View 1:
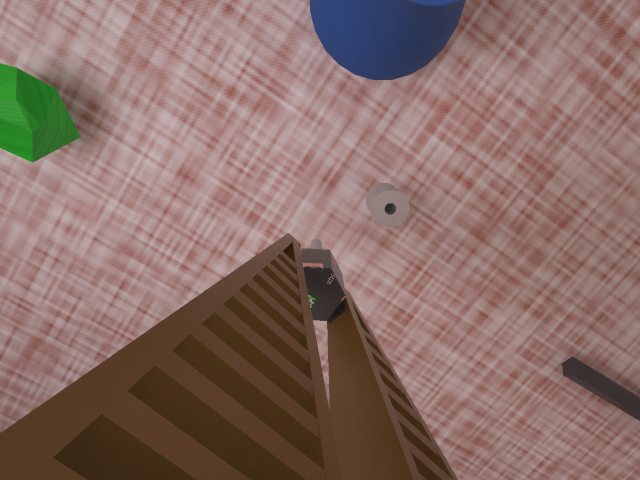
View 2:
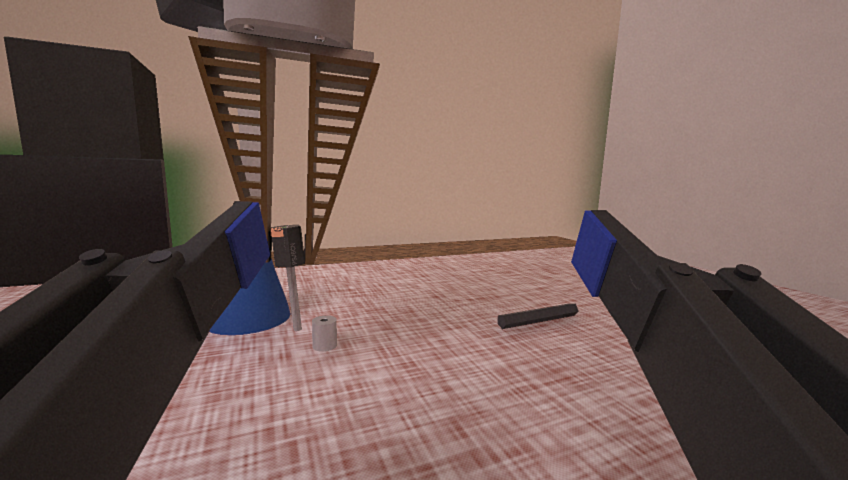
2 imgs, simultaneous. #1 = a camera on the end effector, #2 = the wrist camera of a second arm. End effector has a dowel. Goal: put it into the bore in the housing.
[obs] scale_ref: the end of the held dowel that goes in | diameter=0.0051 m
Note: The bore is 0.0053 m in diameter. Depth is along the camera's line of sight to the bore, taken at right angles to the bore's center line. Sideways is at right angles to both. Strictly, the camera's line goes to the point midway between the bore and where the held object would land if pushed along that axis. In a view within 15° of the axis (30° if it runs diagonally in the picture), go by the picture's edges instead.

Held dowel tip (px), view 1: [316, 244]
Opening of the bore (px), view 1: [390, 209]
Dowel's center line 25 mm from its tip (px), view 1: [315, 258]
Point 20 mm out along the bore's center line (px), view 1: [399, 219]
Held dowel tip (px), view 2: [297, 329]
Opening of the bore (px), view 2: [324, 320]
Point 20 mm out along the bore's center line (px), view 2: [323, 294]
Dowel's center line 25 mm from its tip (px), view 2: [293, 291]
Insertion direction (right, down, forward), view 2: [-0.03, 0.98, 0.18]
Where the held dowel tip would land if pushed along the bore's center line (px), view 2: [298, 342]
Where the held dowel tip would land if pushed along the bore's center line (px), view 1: [316, 238]
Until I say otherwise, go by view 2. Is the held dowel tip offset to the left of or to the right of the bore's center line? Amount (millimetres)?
17.4 mm left
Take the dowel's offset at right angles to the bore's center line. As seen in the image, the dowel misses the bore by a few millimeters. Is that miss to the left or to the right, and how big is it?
To the left, 17.4 mm
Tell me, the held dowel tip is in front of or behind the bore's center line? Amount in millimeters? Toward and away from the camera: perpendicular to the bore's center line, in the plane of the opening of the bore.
33.2 mm in front
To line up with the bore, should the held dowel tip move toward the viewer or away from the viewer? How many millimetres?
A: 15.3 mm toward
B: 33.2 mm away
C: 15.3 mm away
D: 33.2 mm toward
B
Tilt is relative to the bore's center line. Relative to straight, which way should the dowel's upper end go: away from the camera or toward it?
Its upper end should go toward the camera.
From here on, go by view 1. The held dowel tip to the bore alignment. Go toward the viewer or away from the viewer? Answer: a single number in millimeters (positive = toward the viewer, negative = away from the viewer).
0.0
